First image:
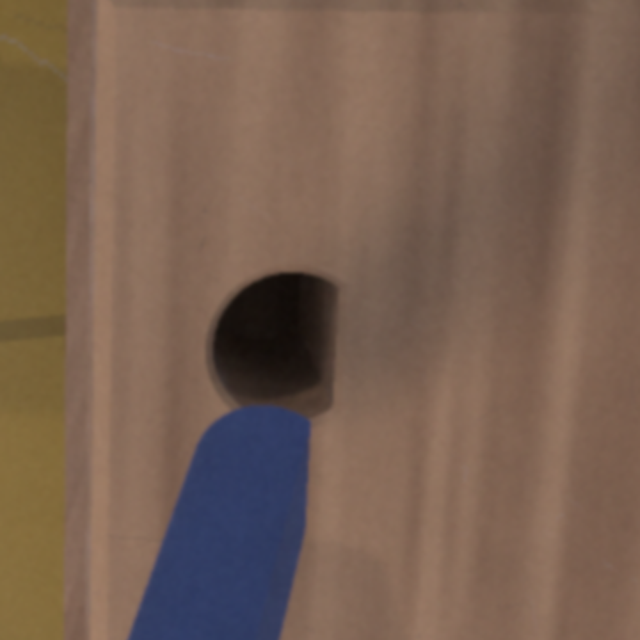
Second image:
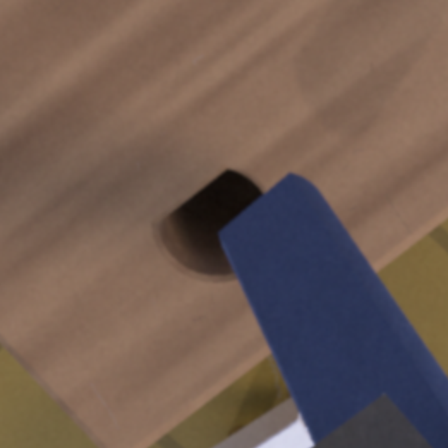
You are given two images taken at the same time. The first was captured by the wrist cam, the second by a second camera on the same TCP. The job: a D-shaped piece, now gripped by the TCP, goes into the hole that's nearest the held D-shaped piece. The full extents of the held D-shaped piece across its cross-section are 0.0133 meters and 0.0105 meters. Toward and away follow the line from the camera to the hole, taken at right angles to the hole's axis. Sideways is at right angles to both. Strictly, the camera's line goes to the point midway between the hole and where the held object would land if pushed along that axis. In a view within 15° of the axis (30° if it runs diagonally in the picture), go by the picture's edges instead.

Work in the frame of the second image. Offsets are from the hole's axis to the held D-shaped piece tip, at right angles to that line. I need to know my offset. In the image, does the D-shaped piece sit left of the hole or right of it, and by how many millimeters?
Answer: Right of it, 7 mm

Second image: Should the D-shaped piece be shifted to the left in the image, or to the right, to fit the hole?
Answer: It should be shifted to the left.

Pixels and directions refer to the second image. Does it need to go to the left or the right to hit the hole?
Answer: left

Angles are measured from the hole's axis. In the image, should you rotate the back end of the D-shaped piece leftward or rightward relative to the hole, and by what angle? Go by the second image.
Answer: Leftward, 15°

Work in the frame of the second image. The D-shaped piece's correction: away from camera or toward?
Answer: Away from the camera.
